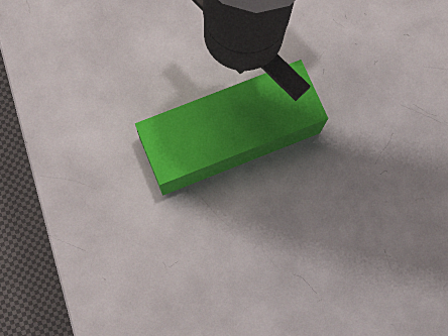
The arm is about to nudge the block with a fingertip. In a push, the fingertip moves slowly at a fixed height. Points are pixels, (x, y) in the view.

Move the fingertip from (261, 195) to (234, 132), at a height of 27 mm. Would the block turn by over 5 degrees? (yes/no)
no
